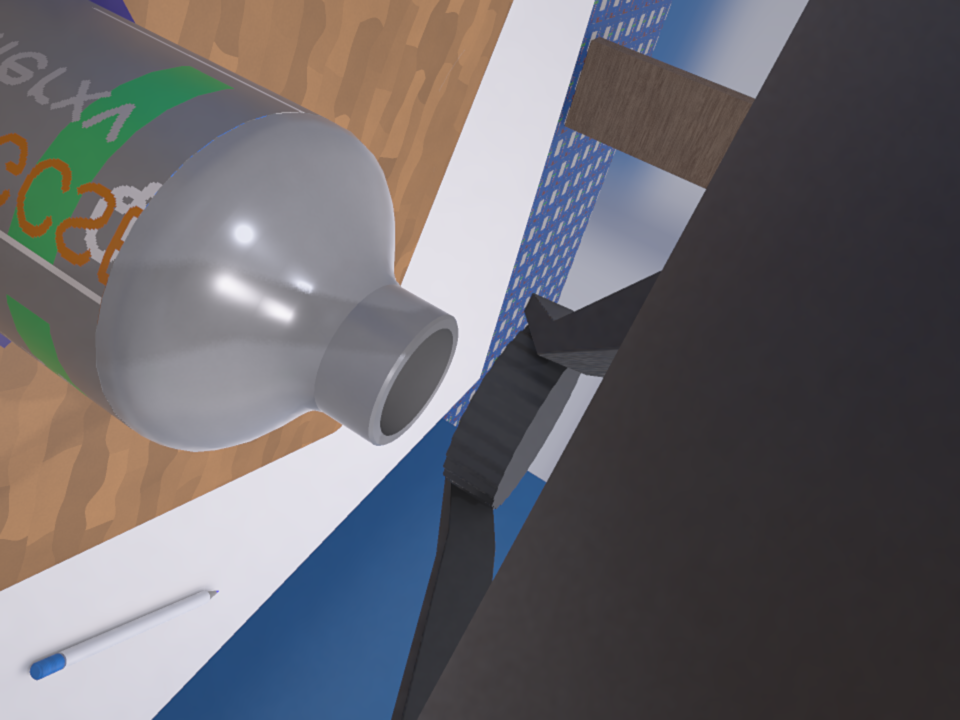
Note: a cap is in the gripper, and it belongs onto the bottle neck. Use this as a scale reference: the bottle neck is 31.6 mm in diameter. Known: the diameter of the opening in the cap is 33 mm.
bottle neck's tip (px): [418, 382]
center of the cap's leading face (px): [494, 401]
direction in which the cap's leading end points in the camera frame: [-0.84, -0.48, 0.25]
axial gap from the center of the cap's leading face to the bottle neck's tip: 15 mm
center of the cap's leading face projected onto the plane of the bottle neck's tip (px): [434, 366]

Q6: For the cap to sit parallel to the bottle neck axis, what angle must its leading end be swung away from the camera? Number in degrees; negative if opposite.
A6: 0

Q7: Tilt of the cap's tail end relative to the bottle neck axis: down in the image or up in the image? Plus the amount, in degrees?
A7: 0 deg

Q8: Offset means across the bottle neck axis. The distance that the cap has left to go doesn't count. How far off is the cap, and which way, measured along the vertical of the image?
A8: 5 mm toward the top

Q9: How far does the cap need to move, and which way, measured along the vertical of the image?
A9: 5 mm toward the bottom

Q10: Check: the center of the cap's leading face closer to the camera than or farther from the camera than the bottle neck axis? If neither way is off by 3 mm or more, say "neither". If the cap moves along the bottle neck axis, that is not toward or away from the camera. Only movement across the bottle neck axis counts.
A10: farther
